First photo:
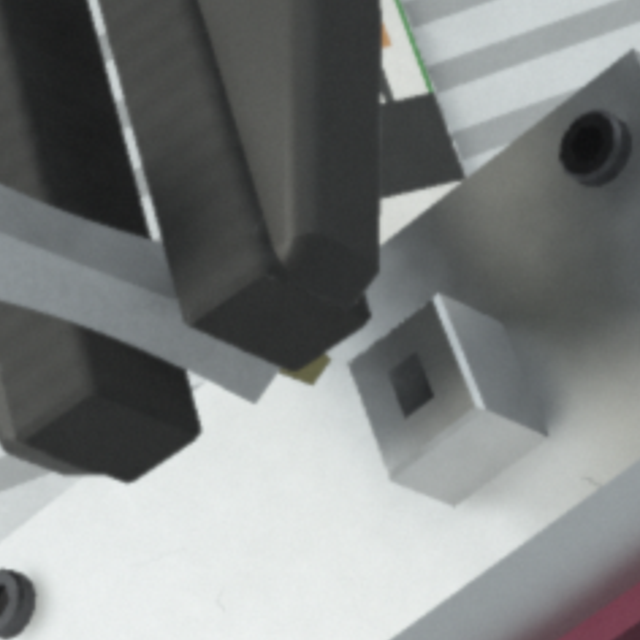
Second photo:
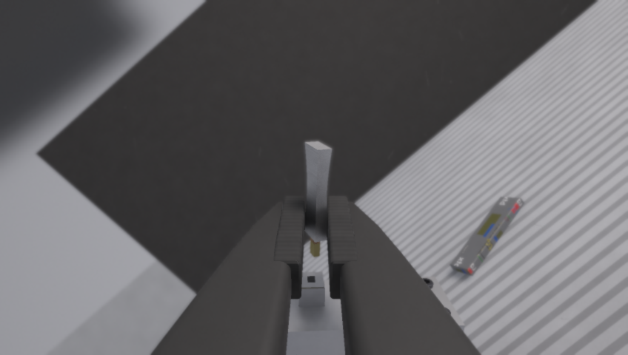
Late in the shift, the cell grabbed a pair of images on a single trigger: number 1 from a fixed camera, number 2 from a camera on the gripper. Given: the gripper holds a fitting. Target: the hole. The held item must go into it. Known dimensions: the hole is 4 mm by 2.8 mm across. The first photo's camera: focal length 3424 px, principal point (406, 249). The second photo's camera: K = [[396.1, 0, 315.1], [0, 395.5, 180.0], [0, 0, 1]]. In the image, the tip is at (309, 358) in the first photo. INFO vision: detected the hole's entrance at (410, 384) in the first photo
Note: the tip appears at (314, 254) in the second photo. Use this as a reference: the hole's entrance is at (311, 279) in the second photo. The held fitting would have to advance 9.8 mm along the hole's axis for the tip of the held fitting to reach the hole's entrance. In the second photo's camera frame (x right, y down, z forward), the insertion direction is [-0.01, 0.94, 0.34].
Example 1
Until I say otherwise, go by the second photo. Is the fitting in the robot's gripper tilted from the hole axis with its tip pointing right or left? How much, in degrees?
left, 1°
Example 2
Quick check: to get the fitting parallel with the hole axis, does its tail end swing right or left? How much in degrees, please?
left, 1°
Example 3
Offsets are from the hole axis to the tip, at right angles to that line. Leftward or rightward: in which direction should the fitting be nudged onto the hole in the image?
Leftward
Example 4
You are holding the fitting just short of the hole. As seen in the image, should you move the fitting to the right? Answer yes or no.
No
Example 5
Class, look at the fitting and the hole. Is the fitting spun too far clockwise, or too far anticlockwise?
anticlockwise
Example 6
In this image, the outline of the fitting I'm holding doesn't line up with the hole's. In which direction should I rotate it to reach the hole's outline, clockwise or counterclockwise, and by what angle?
Clockwise, 19°.
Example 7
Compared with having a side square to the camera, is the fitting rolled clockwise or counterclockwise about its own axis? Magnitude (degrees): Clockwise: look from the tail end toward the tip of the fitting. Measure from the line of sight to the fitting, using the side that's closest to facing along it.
Can't tell exactly from this view: somewhere between 12° counterclockwise and 53° counterclockwise. A closer look or another angle would help.
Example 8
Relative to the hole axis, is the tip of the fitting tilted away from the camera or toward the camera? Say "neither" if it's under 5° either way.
neither
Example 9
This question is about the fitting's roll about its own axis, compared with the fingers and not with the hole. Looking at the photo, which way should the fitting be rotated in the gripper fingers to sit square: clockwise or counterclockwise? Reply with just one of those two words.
clockwise
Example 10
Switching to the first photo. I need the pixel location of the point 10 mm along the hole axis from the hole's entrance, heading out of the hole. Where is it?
(319, 344)
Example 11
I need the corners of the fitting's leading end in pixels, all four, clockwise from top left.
(305, 330), (333, 359), (313, 386), (286, 356)
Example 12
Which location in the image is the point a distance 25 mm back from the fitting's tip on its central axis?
(49, 258)
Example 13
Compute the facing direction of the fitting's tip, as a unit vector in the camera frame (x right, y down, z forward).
[0.62, 0.27, 0.74]
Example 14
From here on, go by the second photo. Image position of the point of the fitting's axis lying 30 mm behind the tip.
(317, 171)
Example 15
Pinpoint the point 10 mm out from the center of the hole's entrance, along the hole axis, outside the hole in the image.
(311, 254)
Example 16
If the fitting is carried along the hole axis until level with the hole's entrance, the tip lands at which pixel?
(314, 278)
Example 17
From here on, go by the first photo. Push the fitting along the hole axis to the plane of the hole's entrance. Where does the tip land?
(399, 396)
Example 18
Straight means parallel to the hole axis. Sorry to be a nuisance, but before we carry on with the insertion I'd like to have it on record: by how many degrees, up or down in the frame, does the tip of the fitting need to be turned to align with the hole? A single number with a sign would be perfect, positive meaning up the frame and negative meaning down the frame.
-2°
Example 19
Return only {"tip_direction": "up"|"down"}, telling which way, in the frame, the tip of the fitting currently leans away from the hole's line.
{"tip_direction": "up"}
